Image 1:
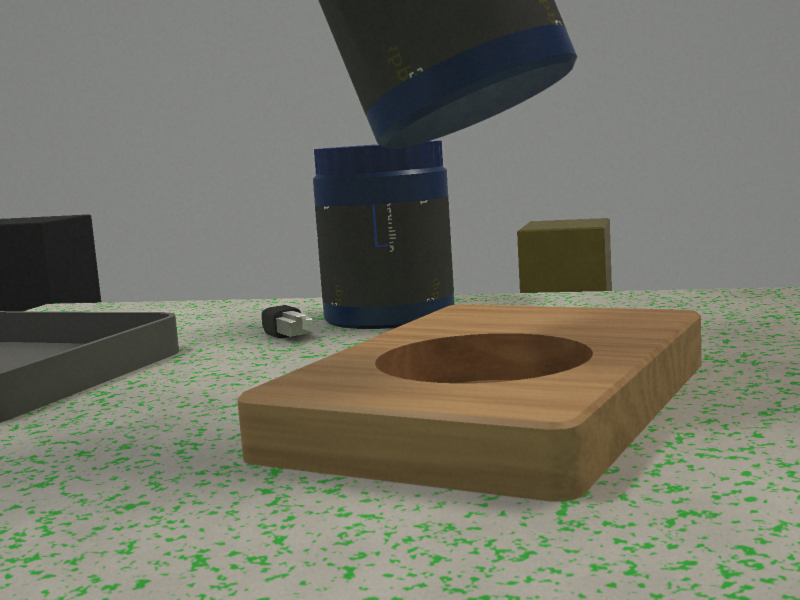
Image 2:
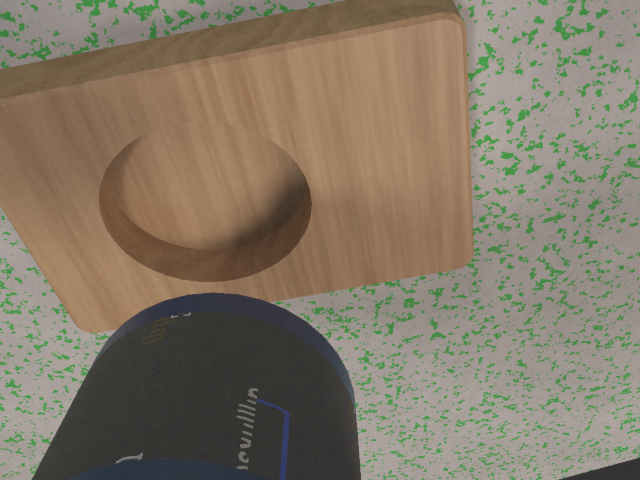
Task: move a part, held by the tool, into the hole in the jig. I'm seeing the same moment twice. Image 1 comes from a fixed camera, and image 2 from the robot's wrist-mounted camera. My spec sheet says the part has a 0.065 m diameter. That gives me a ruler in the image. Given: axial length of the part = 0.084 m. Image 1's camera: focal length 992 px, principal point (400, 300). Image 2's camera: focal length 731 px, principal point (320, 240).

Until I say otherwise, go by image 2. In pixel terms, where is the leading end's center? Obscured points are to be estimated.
(222, 407)
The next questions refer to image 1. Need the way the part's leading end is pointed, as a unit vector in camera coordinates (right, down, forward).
[0.38, 0.92, 0.00]
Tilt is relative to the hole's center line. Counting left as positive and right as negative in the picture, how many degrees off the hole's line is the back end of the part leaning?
19.2°
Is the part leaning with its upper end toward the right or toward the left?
Its upper end is leaning toward the left.
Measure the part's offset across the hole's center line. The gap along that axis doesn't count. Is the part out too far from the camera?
Yes
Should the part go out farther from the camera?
No
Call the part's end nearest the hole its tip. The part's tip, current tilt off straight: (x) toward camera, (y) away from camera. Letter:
x
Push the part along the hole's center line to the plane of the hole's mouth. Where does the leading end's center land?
(491, 351)
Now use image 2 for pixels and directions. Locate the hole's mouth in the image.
(207, 209)
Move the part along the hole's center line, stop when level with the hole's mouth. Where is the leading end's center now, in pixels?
(226, 206)
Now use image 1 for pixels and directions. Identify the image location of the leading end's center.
(478, 107)
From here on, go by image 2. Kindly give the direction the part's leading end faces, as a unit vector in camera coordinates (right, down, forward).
[0.00, -0.39, 0.92]
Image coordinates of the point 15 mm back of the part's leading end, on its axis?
(214, 447)
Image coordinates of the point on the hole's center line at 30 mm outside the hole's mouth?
(204, 277)
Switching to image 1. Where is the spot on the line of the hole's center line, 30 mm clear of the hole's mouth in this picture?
(477, 259)
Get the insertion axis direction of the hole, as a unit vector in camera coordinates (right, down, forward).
[0.07, 0.98, 0.16]
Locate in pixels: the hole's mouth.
(482, 355)
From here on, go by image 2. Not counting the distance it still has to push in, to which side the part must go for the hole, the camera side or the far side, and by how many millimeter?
To the far side, 1.5 mm.
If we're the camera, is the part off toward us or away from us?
toward us
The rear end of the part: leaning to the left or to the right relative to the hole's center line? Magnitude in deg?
6.8° left
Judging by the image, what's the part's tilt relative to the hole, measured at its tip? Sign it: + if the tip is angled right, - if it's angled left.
6.8°
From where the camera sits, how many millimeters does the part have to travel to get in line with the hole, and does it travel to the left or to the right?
6.0 mm, to the left
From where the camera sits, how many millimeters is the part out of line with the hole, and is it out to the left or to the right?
6.0 mm, to the right
